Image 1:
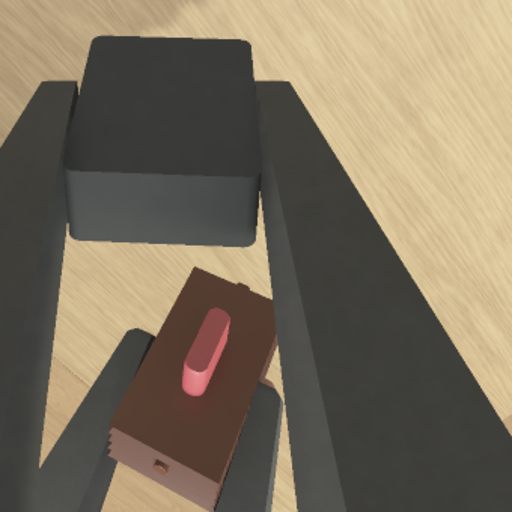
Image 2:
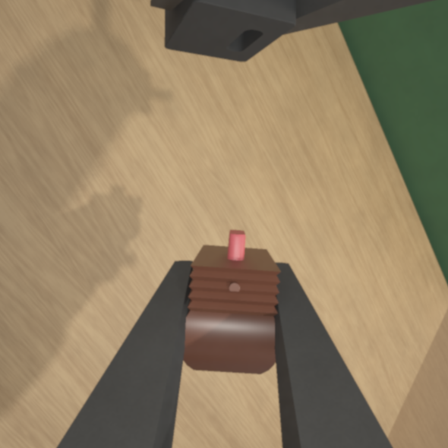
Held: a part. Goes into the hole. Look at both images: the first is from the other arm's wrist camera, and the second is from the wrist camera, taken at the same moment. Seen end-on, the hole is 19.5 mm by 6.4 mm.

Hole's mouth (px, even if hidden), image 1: (202,165)
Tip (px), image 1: (208,338)
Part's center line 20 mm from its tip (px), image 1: (201,388)
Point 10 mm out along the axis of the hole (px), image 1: (201,203)
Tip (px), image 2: (237,232)
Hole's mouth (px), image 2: (243,41)
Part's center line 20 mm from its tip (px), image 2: (233,286)
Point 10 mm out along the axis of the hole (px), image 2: (243,72)
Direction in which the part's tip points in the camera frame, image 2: [0.07, -1.00, -0.02]
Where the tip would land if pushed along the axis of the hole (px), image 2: (240,51)
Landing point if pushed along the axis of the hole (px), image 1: (217,133)
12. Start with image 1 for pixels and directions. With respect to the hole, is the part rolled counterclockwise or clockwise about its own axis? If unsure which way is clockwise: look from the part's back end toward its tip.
Counterclockwise
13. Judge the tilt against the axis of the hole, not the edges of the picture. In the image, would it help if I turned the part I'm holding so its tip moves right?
No
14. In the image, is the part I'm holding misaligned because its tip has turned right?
Yes
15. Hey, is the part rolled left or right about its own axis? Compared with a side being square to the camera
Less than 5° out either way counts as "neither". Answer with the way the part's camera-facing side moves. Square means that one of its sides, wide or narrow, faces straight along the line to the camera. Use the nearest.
Left
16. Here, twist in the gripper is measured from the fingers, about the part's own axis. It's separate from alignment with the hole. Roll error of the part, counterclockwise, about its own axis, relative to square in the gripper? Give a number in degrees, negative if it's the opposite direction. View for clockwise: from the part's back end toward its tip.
0.0
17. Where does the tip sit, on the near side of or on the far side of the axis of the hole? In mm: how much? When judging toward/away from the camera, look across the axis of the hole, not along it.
9.0 mm to the far side
